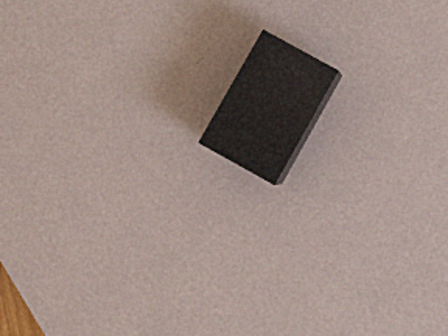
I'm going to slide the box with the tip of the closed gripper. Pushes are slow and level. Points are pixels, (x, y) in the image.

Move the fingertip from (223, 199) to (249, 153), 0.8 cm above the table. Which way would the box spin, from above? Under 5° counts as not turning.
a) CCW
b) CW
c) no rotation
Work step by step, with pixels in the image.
In the image, it goes mostly up.
The center of mass is at (272, 108).
The push's line passes through the center of mass.
Pushing up, through the center of mass, slides it with almost no turn.
Answer: c
